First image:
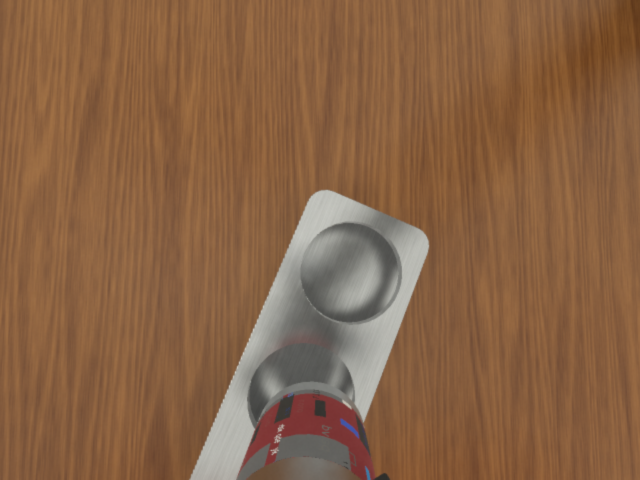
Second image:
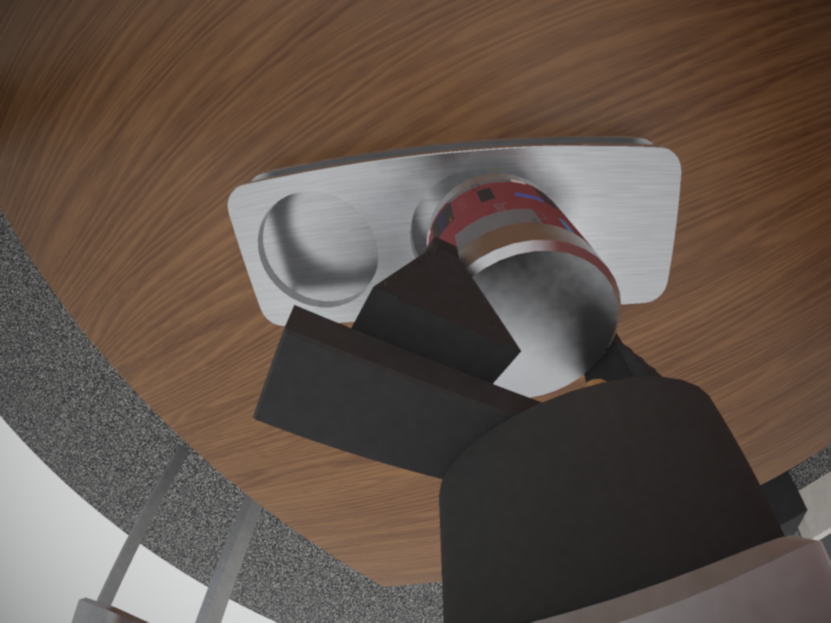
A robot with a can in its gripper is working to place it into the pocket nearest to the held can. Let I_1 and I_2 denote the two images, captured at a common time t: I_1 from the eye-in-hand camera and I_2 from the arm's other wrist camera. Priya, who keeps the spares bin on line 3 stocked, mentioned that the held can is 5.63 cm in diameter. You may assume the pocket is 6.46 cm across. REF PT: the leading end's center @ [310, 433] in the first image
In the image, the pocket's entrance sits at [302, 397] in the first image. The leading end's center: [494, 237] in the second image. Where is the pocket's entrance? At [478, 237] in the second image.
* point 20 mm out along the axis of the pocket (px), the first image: [302, 416]
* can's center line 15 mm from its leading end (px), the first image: [309, 455]
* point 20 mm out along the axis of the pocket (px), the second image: [481, 254]
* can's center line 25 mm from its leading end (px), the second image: [506, 266]
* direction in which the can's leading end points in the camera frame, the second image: [0.00, -0.57, 0.82]
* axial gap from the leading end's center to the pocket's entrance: 20.3 mm
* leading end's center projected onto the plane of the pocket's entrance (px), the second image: [490, 221]
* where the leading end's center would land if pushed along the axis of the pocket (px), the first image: [309, 411]

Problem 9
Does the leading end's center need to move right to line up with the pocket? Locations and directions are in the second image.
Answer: no

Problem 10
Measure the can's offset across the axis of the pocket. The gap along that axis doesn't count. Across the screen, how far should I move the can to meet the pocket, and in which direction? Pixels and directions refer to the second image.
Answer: 6.7 mm to the left

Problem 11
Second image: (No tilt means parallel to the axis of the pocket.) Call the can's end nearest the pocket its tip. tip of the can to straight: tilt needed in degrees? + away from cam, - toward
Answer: +4°

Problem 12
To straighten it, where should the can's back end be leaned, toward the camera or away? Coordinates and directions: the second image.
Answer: It should be leaned toward the camera.

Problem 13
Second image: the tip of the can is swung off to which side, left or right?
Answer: left

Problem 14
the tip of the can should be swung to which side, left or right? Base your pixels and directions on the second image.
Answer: right

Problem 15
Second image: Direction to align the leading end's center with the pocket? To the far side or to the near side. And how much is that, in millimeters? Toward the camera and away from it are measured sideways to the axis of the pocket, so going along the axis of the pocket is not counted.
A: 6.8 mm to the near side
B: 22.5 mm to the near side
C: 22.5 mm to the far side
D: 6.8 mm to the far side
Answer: D

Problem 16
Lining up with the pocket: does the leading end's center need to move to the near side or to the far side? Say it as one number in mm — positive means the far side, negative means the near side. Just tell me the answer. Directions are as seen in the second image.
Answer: 6.8

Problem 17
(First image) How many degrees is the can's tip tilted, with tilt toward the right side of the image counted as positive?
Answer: 5°

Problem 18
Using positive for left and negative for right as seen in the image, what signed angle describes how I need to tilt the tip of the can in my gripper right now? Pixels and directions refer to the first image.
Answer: 5°
